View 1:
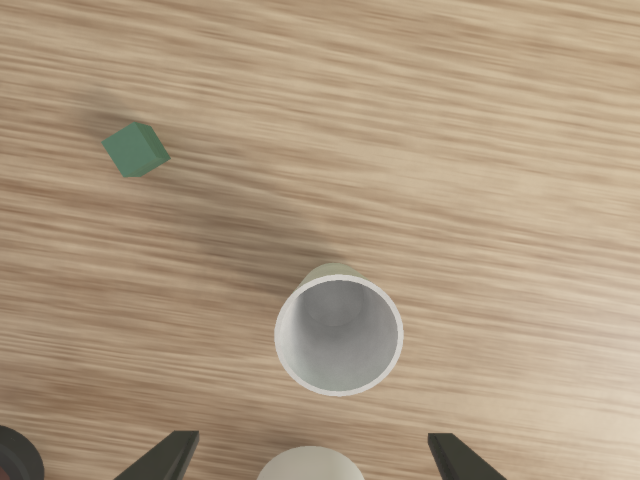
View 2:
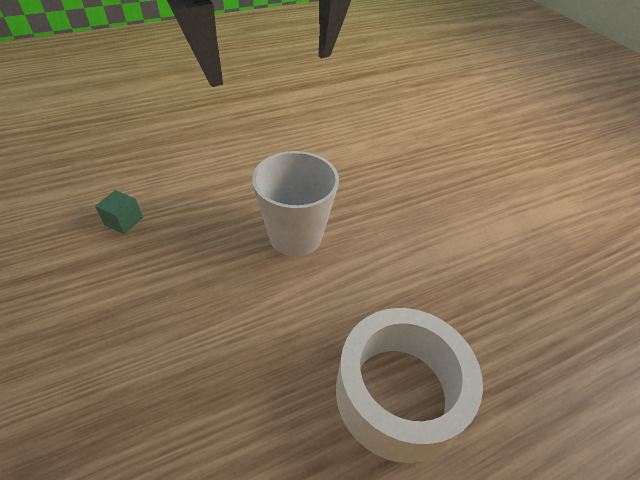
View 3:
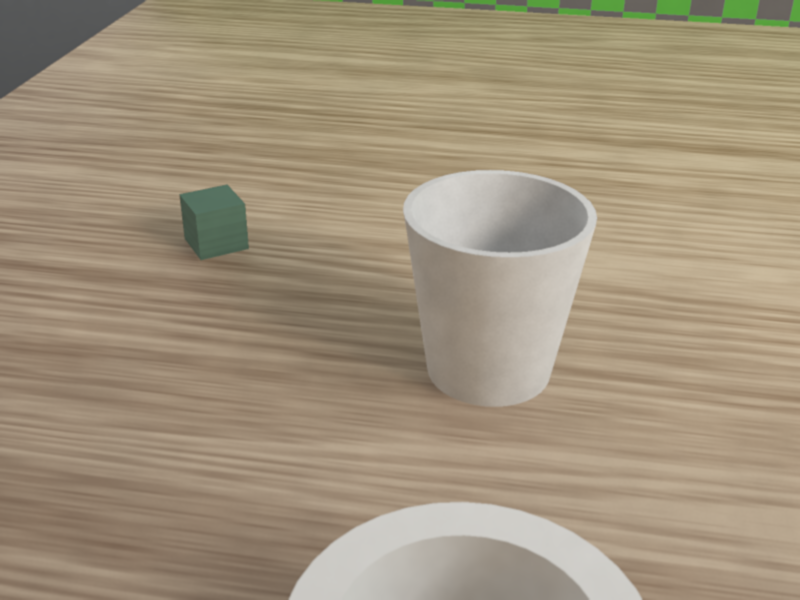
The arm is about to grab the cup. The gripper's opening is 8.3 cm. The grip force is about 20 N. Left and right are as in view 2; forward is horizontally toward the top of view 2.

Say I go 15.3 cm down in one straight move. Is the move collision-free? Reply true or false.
false
